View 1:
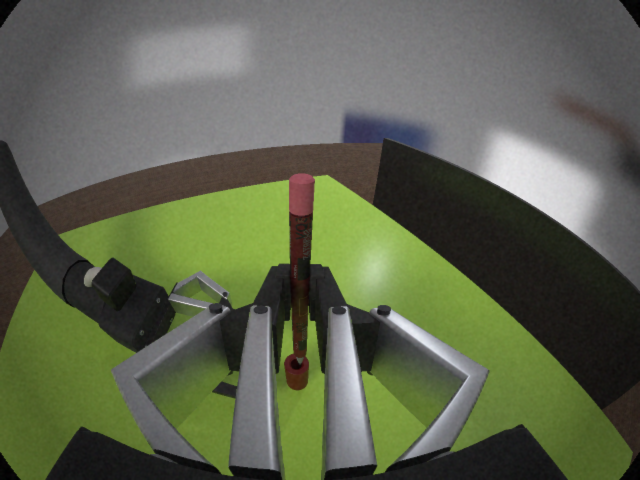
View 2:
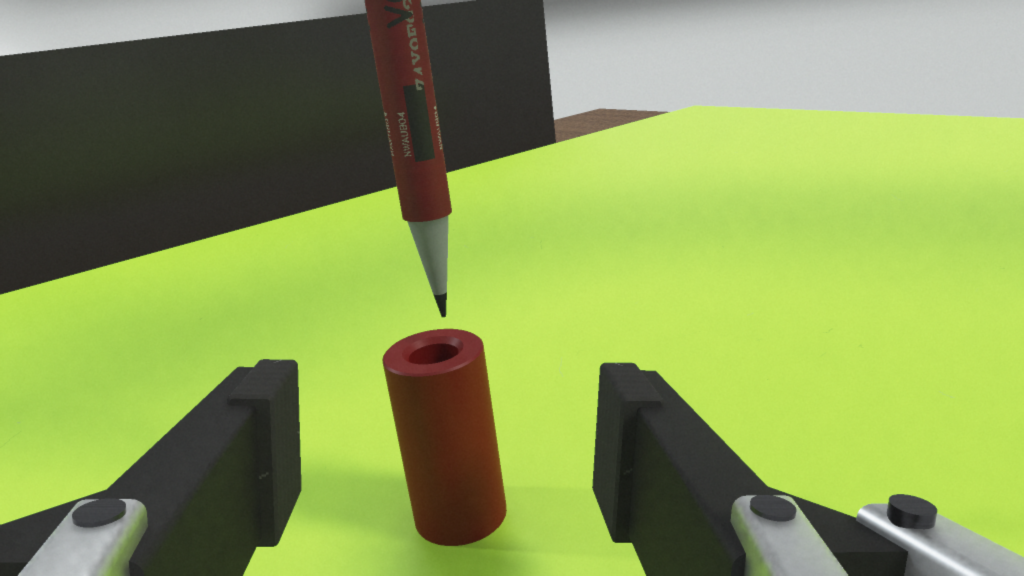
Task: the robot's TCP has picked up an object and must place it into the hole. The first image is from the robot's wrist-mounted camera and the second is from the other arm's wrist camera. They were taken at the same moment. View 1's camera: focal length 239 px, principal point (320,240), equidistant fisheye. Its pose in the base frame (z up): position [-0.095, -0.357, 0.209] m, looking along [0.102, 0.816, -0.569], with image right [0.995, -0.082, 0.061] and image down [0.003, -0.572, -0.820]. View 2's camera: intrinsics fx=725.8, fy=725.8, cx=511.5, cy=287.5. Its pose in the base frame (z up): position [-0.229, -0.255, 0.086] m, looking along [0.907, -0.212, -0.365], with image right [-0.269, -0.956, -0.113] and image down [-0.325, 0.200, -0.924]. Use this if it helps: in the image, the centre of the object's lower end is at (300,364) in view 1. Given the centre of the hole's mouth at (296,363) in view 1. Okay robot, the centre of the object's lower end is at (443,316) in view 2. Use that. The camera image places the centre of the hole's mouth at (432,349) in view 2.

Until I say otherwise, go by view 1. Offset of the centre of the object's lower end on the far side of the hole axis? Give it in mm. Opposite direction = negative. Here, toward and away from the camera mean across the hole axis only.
-4
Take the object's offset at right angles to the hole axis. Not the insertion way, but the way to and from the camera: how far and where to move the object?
4 mm farther from the camera
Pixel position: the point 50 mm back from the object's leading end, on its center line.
(299,331)
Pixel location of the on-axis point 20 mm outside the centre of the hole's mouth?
(296,352)
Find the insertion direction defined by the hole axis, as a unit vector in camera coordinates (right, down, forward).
[-0.06, 0.82, 0.57]
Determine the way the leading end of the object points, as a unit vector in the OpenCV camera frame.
[-0.06, 0.82, 0.57]
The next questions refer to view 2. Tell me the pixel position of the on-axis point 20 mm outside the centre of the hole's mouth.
(416,256)
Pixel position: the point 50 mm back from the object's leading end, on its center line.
(402,63)
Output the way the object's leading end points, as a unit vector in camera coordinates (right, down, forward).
[0.11, 0.92, 0.36]
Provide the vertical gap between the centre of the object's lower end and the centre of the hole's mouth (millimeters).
5 mm
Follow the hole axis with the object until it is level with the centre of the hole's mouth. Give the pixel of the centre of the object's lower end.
(447,340)
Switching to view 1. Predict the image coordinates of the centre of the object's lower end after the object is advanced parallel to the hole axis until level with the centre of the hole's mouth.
(300,367)
